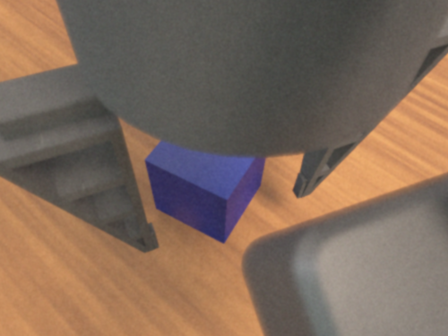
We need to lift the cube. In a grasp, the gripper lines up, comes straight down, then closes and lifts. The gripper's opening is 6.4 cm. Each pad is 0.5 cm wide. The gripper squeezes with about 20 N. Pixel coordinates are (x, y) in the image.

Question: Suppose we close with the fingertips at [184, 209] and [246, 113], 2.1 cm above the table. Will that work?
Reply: Yes
